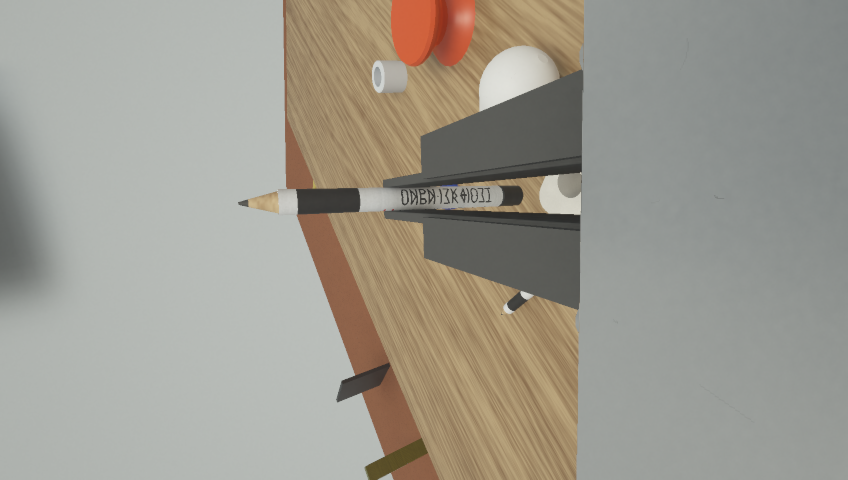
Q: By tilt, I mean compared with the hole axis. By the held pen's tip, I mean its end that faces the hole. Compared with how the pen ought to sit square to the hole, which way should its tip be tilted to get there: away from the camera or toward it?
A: Away from the camera

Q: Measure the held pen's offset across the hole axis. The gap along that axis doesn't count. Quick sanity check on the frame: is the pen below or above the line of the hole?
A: Below

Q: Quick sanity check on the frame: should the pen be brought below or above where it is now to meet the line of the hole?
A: Above

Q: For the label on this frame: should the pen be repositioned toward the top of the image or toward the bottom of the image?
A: Top

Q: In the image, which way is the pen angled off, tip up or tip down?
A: Tip down

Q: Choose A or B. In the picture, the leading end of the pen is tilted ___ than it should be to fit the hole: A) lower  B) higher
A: A

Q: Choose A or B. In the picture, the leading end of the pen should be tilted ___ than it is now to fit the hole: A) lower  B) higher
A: B
